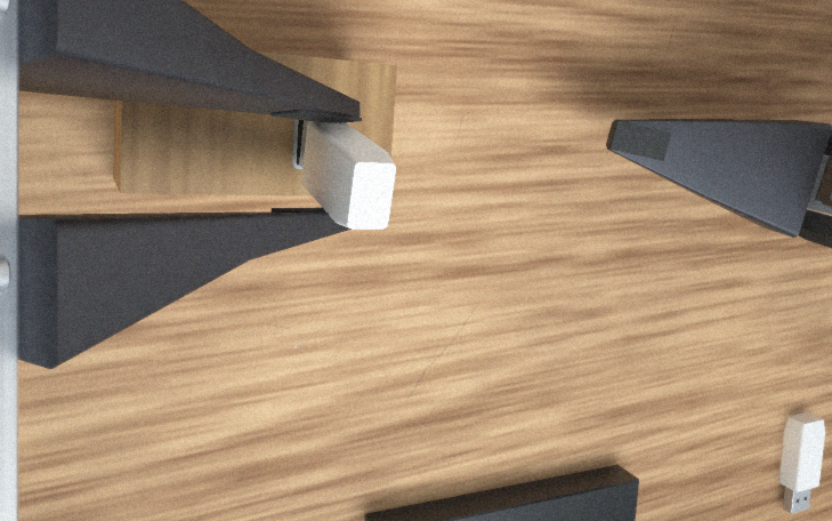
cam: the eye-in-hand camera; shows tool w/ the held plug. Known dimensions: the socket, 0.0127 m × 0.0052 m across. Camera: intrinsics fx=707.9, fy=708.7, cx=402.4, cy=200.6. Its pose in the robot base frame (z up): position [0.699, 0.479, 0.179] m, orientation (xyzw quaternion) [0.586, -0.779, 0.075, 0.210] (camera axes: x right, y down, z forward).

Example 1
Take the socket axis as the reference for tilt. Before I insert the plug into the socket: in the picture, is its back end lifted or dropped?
Dropped
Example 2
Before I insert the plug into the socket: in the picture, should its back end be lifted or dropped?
Lifted
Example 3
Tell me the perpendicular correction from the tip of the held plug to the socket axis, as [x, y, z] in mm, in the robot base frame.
[0.3, -0.1, 0.0]
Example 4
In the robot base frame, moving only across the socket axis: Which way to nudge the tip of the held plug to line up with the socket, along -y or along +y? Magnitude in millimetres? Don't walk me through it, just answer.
0.1 mm -y
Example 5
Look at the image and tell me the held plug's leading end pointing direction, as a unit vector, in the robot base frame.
[0.18, -0.07, -0.98]
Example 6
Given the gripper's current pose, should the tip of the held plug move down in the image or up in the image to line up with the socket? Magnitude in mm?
0.3 mm up
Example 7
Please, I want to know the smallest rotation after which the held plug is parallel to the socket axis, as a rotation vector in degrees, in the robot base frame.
[4, 10, 0]
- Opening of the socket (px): (307, 140)
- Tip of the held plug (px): (310, 141)
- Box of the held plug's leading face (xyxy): [298, 116, 321, 165]
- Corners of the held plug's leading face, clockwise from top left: (303, 116), (321, 118), (316, 165), (298, 164)
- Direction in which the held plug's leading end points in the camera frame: [-0.39, -0.31, 0.87]
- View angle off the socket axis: 17 degrees
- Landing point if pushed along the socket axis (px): (307, 141)
